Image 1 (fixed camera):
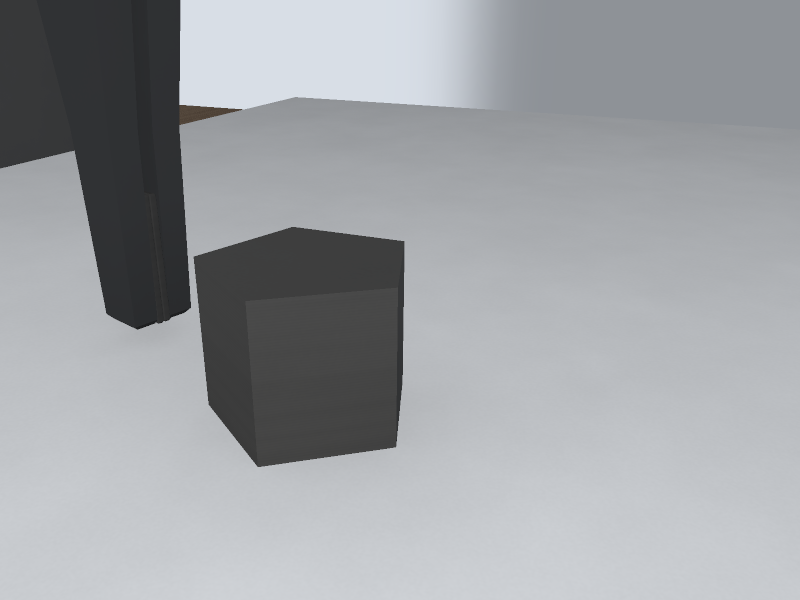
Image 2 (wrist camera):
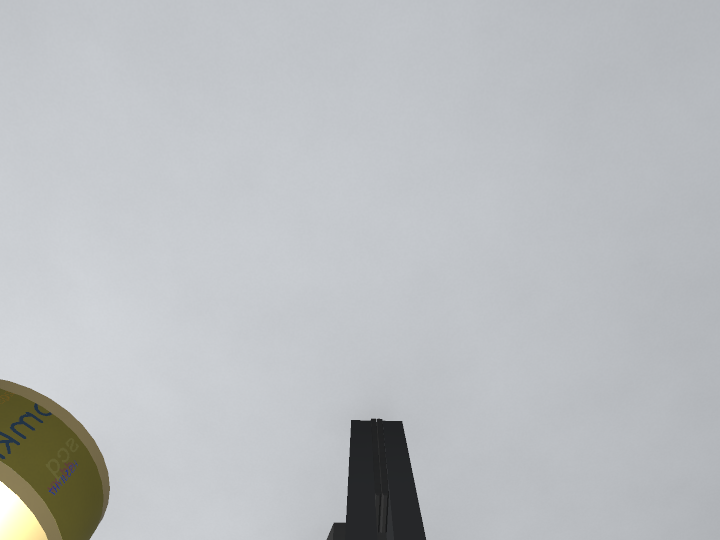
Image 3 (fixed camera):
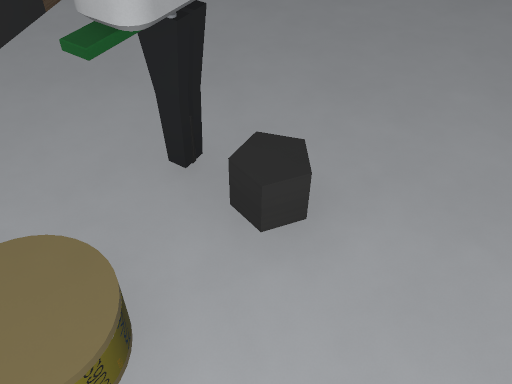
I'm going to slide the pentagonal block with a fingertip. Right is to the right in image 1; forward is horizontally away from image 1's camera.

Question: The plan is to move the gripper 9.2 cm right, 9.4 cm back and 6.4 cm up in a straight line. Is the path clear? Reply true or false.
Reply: false
